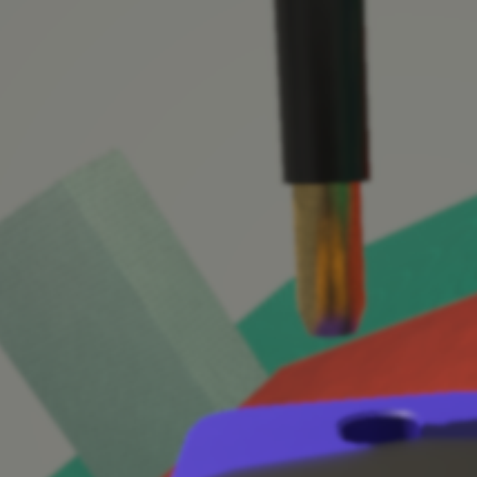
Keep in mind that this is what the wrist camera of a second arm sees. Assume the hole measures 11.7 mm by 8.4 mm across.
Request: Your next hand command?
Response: Shift the held insert 4 mm to the right. Then guide it straight in.
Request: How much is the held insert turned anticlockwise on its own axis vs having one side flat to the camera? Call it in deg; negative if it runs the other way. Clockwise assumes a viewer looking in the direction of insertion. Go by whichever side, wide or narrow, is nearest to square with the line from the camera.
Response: 1
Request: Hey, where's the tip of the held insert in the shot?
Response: [332, 329]
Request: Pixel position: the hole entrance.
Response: [380, 426]
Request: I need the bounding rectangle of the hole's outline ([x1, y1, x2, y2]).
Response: [340, 410, 421, 443]
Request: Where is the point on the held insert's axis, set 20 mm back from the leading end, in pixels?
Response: [324, 133]
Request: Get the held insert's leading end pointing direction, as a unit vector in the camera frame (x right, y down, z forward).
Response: [0.03, 0.98, 0.22]
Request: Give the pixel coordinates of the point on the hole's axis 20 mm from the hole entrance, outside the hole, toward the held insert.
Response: [369, 237]
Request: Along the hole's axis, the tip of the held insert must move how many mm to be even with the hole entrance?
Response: 11 mm
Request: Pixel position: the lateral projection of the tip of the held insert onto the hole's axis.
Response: [374, 327]
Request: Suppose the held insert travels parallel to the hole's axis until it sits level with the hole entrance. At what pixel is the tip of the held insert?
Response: [339, 428]
